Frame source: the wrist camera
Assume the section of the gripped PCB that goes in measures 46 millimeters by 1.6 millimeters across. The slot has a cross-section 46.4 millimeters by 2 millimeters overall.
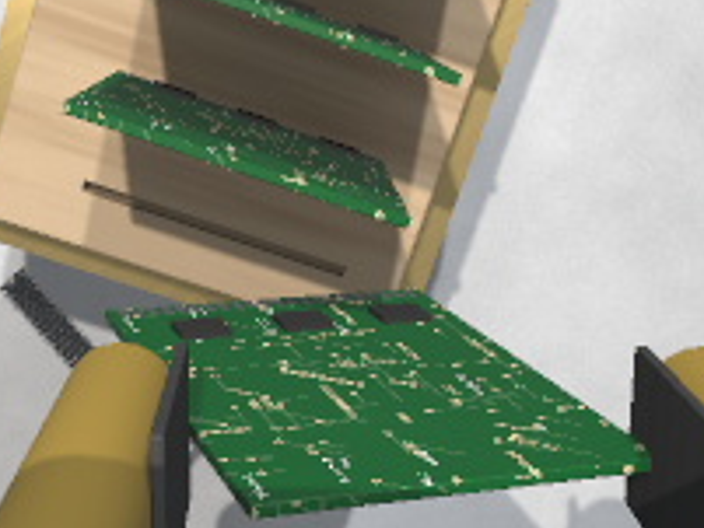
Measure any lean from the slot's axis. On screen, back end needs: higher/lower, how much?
Higher, 5°
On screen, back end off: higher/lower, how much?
Lower, 5°
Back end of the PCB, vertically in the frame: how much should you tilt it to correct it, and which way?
5°, up
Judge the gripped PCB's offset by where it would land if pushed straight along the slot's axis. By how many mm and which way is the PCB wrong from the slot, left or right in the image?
9 mm right
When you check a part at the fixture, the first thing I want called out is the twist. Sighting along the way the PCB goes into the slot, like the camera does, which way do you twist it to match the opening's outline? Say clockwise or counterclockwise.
clockwise
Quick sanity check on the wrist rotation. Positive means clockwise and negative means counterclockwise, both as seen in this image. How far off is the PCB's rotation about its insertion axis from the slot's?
-18°
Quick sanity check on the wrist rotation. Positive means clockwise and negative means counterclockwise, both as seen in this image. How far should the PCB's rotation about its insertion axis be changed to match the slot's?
18°
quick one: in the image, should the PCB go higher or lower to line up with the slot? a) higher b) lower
a
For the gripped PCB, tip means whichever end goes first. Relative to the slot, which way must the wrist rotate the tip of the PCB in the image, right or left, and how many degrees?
Right, 18 degrees
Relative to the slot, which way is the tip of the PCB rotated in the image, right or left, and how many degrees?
Left, 18 degrees
